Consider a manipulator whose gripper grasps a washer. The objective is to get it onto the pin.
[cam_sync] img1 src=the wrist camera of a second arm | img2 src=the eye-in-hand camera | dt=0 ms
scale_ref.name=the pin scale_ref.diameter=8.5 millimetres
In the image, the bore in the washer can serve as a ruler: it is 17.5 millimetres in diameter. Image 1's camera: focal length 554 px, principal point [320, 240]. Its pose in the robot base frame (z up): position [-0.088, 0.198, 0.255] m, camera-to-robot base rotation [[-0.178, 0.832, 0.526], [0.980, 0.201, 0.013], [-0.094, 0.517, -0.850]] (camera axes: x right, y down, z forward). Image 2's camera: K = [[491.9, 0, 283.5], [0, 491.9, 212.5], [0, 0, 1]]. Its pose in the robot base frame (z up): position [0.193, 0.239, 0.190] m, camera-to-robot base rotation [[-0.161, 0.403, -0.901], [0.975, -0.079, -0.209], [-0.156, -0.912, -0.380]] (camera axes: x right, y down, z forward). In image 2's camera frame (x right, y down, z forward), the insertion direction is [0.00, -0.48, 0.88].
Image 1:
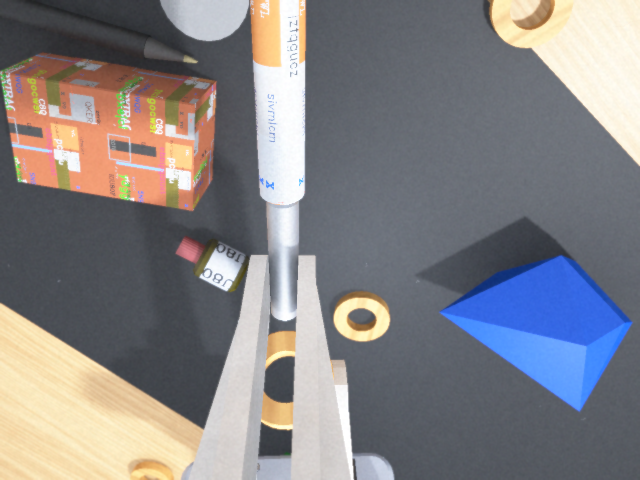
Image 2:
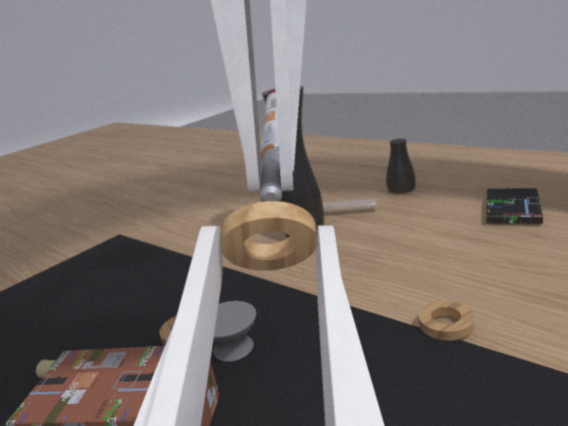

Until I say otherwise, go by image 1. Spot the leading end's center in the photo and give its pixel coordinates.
[286, 376]

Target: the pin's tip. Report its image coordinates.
[285, 314]

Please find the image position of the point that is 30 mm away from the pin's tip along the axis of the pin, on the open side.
[286, 377]

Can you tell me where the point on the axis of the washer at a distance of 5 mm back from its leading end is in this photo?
[287, 379]

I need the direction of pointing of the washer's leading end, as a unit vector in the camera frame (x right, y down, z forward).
[-0.04, -0.46, -0.89]

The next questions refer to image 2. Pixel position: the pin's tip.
[270, 198]

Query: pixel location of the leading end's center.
[268, 229]

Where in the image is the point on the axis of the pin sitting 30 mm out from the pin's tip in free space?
[268, 238]

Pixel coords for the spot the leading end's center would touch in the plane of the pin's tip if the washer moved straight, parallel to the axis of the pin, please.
[270, 193]

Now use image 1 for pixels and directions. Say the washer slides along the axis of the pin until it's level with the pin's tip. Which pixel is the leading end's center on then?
[284, 318]

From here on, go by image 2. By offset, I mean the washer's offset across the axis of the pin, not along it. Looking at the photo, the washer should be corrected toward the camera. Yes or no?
No

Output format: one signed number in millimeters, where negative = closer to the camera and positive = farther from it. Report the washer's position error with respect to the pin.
-2

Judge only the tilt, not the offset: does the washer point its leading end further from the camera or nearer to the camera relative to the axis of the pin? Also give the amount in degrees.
25° nearer

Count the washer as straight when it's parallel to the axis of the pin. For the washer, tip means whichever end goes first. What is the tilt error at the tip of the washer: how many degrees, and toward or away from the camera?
25° toward the camera

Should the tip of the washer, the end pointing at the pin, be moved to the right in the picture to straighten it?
Yes

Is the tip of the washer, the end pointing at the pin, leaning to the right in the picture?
No

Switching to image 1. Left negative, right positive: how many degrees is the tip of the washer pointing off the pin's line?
-5°
